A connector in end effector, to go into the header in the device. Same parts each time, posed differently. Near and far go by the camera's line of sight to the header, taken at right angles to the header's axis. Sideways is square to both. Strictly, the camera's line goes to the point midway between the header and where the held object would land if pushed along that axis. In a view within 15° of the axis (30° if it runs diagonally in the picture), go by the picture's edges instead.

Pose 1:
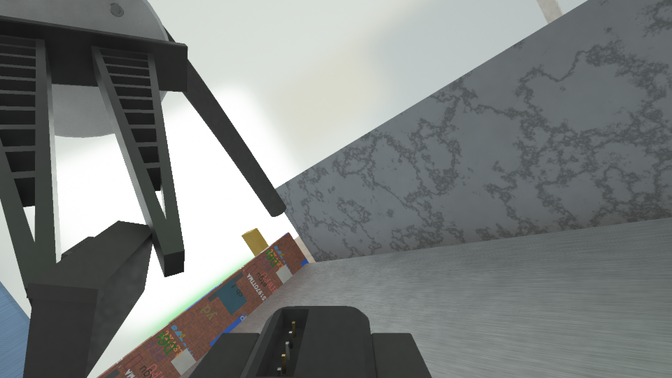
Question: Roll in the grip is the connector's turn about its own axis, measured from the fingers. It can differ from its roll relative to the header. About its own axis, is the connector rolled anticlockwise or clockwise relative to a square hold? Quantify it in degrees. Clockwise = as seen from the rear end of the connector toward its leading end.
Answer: 26° clockwise

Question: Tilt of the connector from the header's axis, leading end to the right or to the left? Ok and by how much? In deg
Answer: 14° left
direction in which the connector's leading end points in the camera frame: [-0.25, 0.96, 0.13]

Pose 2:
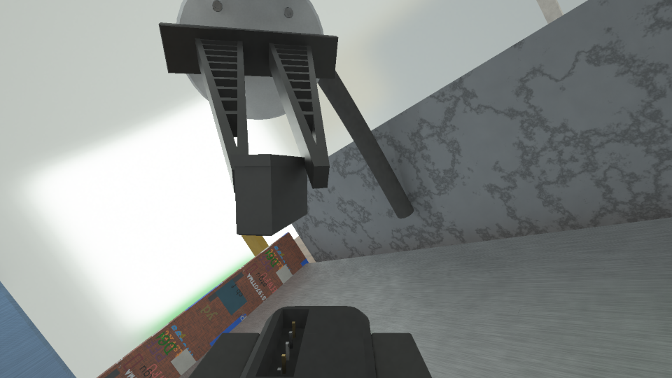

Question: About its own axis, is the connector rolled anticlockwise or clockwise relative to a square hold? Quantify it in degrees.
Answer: 25° clockwise

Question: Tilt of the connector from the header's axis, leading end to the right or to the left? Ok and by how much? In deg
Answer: 2° left

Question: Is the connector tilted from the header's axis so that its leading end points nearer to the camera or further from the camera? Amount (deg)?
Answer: 3° nearer
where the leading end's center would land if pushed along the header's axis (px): [284, 342]
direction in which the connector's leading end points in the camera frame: [0.00, 1.00, 0.08]

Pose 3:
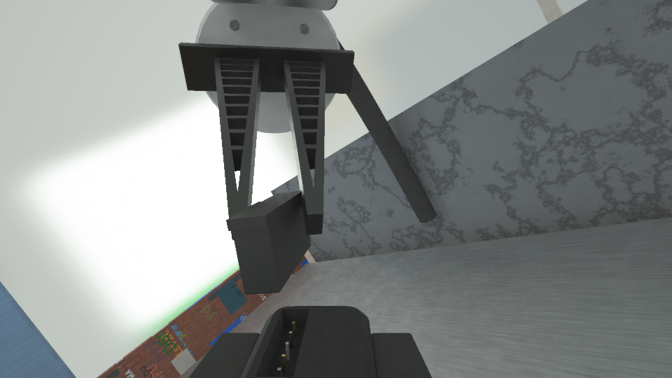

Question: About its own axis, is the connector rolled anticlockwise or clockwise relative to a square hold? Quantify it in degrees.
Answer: 20° clockwise

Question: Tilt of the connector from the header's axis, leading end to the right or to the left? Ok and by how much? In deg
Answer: 7° right
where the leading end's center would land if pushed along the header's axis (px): [287, 344]
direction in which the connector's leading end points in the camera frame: [0.15, 0.98, 0.14]

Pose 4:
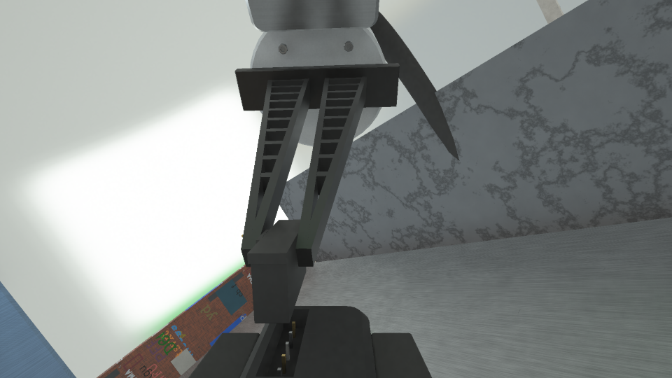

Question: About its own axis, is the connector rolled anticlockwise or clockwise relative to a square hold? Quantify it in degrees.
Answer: 0°

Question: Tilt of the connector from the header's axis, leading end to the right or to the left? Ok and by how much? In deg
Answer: 0°

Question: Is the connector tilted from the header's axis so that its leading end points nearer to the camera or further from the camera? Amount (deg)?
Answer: 0°
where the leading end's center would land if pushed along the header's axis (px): [286, 337]
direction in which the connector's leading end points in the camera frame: [0.02, 0.99, 0.14]

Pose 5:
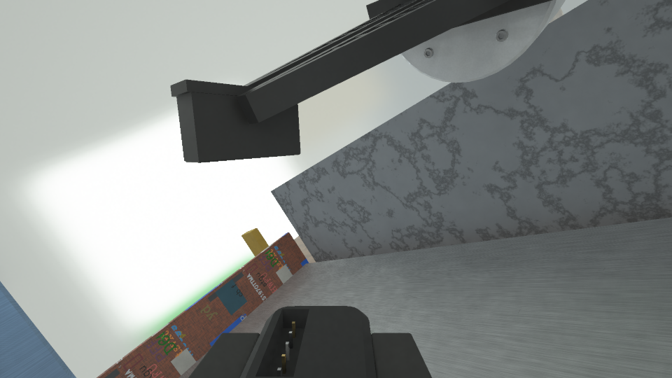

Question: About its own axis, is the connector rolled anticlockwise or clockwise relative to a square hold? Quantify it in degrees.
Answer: 0°

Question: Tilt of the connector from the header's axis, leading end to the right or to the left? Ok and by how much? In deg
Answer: 1° right

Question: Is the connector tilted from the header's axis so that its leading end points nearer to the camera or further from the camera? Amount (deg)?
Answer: 1° further
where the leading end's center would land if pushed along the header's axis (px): [259, 337]
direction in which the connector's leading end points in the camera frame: [0.04, 0.99, 0.16]

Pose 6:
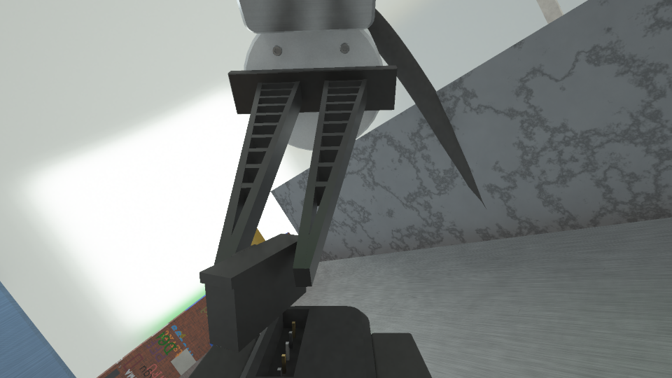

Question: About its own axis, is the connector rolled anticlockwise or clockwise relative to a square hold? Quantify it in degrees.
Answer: 22° clockwise

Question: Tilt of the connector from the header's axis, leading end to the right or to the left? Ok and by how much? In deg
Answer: 0°

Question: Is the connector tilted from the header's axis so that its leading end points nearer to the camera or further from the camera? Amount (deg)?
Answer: 0°
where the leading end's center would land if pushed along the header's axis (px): [267, 350]
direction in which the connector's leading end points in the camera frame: [0.02, 0.99, 0.14]

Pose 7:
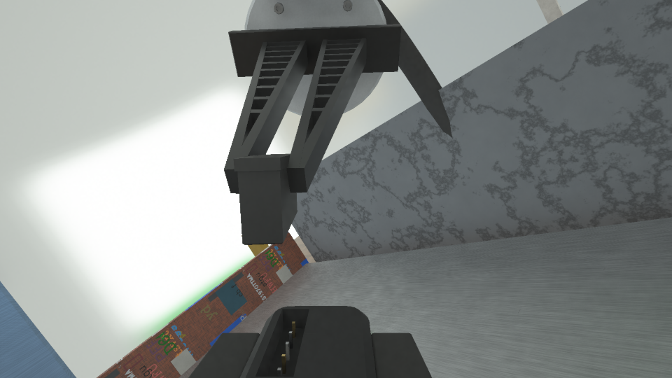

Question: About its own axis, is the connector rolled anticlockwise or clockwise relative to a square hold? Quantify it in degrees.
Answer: 4° anticlockwise

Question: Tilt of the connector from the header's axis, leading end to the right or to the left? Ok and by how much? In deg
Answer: 0°

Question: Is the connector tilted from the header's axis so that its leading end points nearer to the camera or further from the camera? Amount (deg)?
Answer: 0°
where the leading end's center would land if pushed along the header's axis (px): [281, 352]
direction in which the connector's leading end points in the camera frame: [0.02, 0.99, 0.14]
